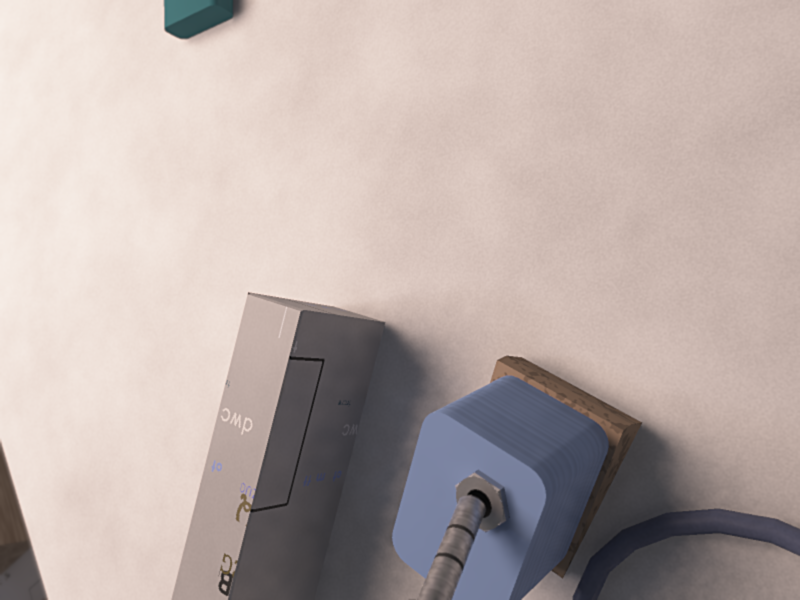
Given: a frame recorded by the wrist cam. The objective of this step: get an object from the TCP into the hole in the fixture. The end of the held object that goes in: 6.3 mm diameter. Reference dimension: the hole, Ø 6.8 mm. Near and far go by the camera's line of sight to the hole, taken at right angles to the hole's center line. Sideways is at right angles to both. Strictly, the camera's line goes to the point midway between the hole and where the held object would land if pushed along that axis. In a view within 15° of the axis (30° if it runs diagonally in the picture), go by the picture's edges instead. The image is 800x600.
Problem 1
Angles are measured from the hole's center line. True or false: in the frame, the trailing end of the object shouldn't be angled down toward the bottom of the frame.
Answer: True
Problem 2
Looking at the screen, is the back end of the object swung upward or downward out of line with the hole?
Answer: downward
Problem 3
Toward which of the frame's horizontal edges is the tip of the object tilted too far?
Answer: Toward the top edge
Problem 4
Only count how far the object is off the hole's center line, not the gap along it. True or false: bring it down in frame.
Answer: True
